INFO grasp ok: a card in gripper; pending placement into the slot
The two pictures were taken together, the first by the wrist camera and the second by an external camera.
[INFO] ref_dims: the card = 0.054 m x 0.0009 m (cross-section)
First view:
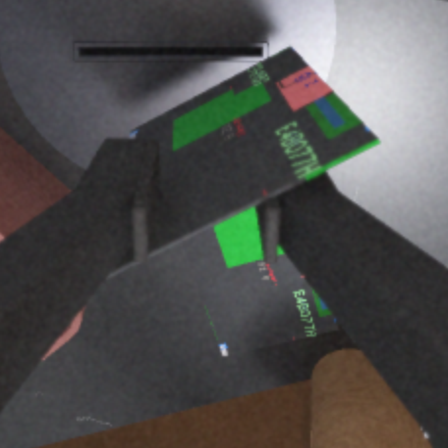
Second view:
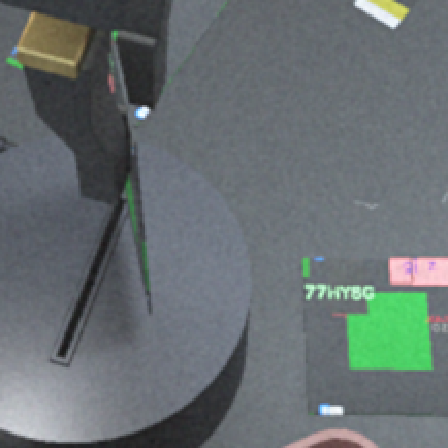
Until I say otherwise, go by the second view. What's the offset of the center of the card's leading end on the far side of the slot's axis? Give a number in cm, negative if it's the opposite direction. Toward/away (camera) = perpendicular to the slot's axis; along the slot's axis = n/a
0.7
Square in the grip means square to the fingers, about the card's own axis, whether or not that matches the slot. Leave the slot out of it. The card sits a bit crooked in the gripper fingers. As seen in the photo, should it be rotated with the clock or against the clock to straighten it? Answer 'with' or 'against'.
with
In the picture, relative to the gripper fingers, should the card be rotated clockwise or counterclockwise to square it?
It should be rotated clockwise.
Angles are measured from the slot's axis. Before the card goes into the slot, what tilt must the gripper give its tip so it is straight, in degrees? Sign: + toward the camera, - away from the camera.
-3°
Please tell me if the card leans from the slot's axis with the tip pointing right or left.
right
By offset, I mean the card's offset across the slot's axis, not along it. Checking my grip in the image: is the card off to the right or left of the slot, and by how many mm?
Right, 13 mm
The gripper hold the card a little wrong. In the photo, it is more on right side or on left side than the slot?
Right side
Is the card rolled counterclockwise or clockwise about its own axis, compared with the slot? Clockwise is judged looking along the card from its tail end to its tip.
counterclockwise
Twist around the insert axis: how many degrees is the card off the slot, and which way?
28°, counterclockwise
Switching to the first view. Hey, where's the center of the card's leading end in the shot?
(209, 89)
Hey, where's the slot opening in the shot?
(170, 52)
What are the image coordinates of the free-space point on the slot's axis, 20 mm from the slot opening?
(167, 69)
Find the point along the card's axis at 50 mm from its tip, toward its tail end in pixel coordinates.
(220, 144)
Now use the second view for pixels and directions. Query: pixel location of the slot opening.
(92, 275)
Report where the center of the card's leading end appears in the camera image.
(134, 237)
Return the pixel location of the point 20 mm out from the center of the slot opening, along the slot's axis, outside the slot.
(90, 241)
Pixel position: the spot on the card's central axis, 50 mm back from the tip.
(125, 139)
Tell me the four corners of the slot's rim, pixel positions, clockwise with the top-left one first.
(118, 197), (126, 199), (64, 357), (57, 355)
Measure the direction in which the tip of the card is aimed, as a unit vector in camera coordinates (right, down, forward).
[0.02, 0.65, 0.76]
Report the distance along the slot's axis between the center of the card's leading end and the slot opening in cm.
0.8 cm
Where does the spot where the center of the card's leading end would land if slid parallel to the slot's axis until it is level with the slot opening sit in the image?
(135, 250)
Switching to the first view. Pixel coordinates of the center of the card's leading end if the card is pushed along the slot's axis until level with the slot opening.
(209, 82)
